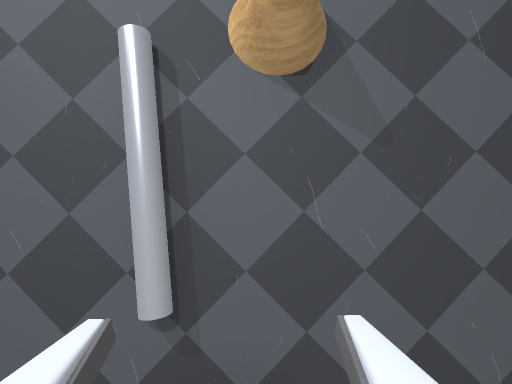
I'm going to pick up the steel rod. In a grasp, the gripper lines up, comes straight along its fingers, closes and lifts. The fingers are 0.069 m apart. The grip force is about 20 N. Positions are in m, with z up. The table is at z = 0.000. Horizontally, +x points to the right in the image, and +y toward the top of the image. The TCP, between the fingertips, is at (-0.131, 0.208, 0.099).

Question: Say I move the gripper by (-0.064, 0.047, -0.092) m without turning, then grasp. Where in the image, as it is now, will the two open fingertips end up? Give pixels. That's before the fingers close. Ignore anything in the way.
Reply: (87, 194) and (195, 192)

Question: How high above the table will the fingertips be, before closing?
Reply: 0.007 m

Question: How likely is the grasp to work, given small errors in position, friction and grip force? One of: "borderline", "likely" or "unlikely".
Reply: likely
